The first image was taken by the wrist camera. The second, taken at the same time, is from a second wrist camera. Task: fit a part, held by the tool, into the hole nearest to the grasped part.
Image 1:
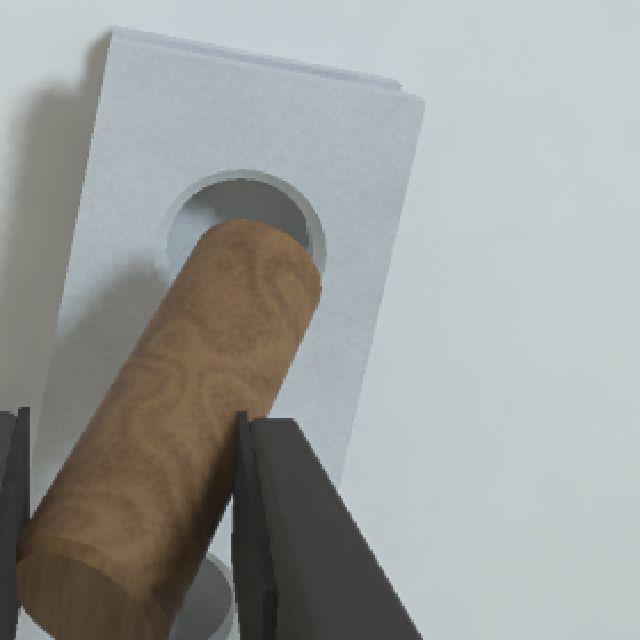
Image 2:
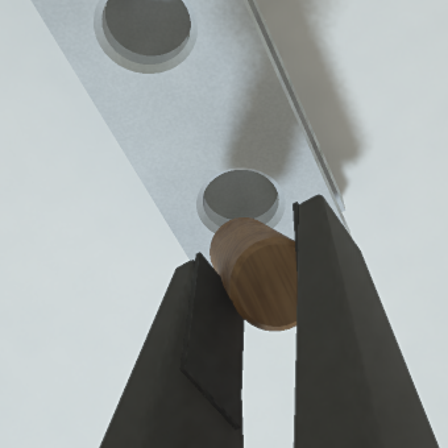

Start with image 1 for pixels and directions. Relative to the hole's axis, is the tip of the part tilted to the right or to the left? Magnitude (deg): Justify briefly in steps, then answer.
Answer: Tip at (259, 269)
30 mm back along its center line: (162, 454)
If it were straight, that would be at (288, 360)
The difference has a component of 150.5 px to the left
At about 10.27 px/mm, that's 150.5 / 10.27 = 14.7 mm
Its rear end leans asin(14.7 / 30) = 29° that way, so its tip points to the right
So: 29° right
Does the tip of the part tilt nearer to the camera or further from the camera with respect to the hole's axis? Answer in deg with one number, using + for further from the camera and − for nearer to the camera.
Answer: -17
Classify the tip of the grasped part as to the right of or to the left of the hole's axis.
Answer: Right
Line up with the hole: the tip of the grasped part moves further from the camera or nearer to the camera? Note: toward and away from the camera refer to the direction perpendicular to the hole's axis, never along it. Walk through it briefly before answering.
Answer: Image 1: tip at (259, 269), hole at (240, 253)
Image 2: tip at (242, 250), hole at (240, 205)
Let g be the gap along the axis, d the offset away from image 1's camera, and s the offset to the right in image 1
s ≈ 1.7 mm
In image 1 it looks 2.3 mm out along the axis: 0.28 g + 0.96 d - 0.02 s = 2.3
In image 2 it looks 10.7 mm out along the axis: 0.59 g - 0.52 d + 0.62 s = 10.7
Solving: g = 14.7 mm, d = -1.9 mm
So: Further
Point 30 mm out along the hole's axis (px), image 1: (261, 331)
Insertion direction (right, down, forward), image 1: [0.01, -0.15, 0.99]
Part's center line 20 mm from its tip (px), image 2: (254, 262)
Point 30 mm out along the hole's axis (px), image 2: (242, 288)
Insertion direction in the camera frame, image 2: [-0.04, -0.51, 0.86]
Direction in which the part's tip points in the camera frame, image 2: [-0.15, 0.04, 0.99]
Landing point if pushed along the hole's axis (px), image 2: (242, 213)
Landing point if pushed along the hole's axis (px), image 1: (249, 236)
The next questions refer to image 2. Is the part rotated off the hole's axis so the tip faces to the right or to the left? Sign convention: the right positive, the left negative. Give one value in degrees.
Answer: -7
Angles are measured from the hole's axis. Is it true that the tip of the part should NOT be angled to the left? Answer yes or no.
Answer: yes
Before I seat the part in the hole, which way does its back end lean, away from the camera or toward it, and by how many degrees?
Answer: Toward the camera, by 33 degrees.
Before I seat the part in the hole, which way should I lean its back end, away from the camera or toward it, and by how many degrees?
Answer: Away from the camera, by 33 degrees.
